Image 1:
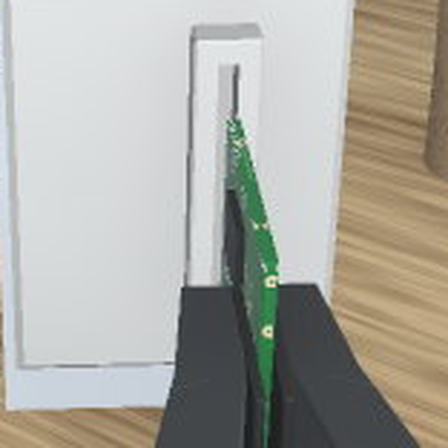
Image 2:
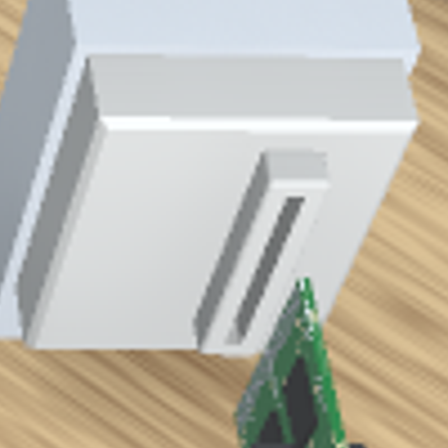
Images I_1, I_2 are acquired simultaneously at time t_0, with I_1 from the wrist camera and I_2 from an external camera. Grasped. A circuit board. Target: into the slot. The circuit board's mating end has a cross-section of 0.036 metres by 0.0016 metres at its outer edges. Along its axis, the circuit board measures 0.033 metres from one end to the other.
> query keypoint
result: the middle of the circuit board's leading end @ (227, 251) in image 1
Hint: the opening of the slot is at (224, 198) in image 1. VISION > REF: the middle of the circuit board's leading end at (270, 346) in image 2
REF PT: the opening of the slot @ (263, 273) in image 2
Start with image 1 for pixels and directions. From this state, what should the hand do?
Shift the circuit board 1.0 mm to the right and 1.4 mm nearer to the camera. Then guide it straight in.
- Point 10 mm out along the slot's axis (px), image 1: (232, 235)
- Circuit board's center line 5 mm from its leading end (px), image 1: (232, 271)
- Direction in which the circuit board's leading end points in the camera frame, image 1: [-0.01, -0.56, 0.83]
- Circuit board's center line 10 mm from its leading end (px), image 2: (283, 409)
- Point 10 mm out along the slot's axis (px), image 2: (276, 333)
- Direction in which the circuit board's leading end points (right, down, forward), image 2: [-0.04, -0.79, 0.61]
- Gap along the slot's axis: 11.1 mm
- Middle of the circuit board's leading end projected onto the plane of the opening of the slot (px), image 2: (256, 280)
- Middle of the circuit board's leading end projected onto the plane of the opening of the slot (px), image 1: (218, 209)
